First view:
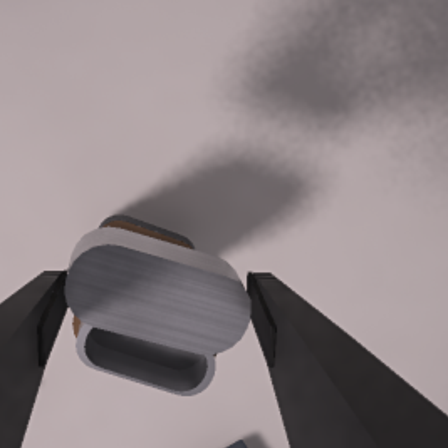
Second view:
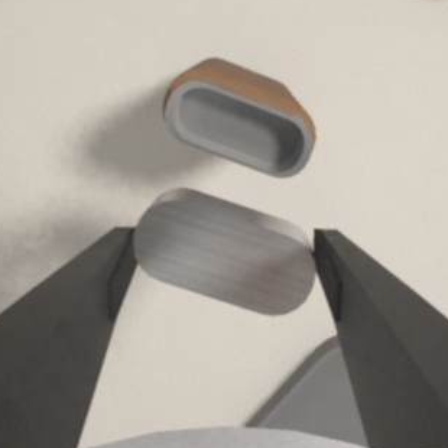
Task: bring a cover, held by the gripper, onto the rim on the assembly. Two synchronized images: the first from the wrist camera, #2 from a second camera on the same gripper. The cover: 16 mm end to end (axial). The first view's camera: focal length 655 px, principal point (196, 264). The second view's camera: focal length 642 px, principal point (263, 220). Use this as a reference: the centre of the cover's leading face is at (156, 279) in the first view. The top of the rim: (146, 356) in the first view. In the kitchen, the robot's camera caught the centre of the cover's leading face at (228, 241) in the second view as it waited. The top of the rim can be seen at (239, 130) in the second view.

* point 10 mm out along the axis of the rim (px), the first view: (146, 372)
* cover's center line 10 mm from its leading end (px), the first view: (158, 293)
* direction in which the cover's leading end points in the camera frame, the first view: [-0.12, -0.32, 0.94]
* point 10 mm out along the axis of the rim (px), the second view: (239, 136)
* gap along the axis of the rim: 12.4 mm
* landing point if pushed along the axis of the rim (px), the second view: (229, 228)
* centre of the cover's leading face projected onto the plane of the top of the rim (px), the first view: (155, 265)
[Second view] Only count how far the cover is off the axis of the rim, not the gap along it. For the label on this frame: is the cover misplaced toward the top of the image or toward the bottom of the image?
Bottom
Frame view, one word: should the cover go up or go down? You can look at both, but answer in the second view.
up
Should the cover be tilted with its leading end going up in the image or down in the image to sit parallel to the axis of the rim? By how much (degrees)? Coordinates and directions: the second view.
1° up
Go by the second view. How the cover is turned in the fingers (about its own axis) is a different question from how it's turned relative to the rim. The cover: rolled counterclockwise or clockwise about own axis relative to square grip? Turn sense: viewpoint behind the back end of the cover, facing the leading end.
clockwise
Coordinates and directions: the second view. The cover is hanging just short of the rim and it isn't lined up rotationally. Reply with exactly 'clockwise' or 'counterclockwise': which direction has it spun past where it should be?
counterclockwise
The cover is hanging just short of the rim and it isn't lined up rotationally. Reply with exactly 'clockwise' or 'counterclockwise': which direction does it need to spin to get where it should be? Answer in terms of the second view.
clockwise
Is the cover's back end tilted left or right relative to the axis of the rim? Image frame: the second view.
left
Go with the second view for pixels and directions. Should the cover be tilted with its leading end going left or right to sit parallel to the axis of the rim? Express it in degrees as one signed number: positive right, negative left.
-3
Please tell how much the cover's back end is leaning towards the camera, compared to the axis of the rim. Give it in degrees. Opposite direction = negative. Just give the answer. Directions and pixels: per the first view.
-1
